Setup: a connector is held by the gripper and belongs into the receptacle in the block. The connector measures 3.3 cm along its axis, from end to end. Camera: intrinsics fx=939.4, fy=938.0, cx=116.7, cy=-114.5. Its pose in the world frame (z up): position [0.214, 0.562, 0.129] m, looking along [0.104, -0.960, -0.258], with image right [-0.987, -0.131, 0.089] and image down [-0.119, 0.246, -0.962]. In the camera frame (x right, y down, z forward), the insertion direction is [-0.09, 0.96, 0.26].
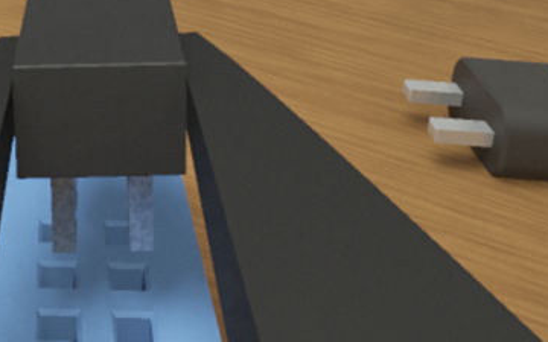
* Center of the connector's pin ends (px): (102, 204)
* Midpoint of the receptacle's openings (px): (93, 275)
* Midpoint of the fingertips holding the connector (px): (99, 45)
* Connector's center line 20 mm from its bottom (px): (100, 94)
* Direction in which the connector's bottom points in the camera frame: [0.01, 0.98, 0.20]
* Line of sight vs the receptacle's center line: 52°
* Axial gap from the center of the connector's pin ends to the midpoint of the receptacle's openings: 11.8 mm
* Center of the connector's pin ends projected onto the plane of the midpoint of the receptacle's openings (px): (96, 264)
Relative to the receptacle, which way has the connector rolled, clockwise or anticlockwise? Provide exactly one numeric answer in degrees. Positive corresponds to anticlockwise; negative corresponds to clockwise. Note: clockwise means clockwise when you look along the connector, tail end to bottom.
-3
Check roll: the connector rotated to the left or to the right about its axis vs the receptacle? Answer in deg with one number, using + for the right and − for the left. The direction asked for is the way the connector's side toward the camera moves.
-3
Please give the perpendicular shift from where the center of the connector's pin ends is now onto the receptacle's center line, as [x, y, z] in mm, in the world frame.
[0.0, 3.0, 0.0]
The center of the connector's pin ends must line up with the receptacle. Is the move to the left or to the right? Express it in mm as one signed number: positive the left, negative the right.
0.2
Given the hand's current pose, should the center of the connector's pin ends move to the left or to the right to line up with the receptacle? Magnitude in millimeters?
0.2 mm left
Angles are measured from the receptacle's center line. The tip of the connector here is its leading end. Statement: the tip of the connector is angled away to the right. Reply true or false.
true
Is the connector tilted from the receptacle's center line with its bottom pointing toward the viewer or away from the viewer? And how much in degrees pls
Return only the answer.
3° toward
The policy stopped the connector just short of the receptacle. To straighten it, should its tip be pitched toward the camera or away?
Its tip should be pitched away from the camera.
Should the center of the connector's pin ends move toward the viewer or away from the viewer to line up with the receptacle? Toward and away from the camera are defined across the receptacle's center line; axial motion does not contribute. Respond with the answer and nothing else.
Toward
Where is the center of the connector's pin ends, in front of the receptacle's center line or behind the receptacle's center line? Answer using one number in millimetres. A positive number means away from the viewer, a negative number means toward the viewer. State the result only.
3.0
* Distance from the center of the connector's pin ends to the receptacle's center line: 3.0 mm
